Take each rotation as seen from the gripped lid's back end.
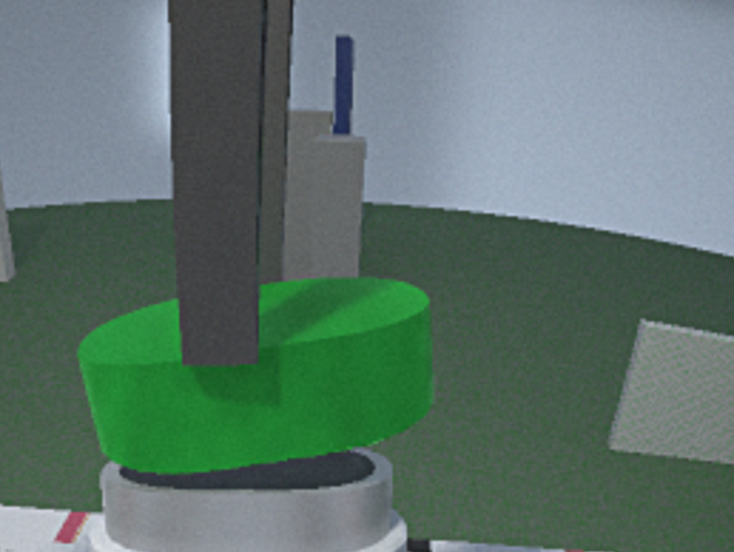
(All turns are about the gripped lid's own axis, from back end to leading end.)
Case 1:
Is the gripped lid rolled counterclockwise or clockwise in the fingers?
counterclockwise
